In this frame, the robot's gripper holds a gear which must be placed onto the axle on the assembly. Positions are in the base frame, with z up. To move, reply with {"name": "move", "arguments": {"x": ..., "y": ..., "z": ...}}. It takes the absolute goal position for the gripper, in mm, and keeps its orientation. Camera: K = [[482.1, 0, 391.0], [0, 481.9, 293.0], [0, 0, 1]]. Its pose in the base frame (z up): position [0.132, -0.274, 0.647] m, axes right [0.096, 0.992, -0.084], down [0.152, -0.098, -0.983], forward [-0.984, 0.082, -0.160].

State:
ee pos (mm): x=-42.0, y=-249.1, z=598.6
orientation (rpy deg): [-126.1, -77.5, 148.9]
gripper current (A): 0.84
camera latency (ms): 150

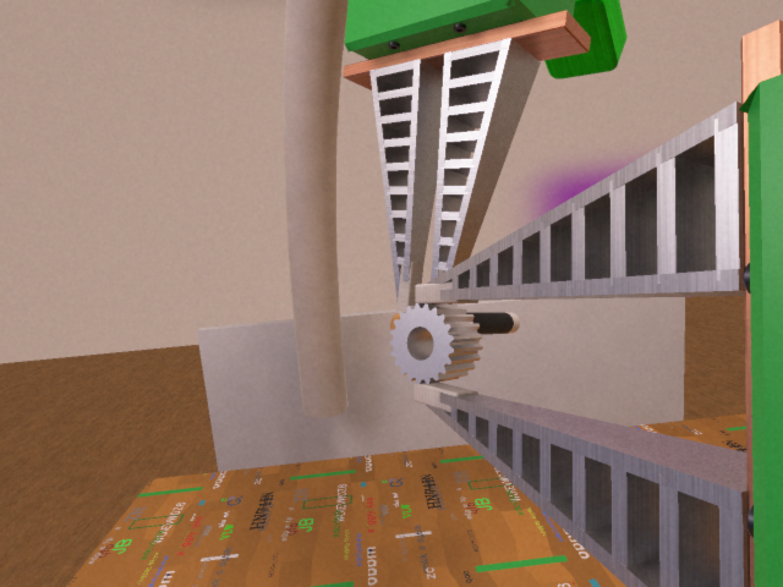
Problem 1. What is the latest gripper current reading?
0.84 A
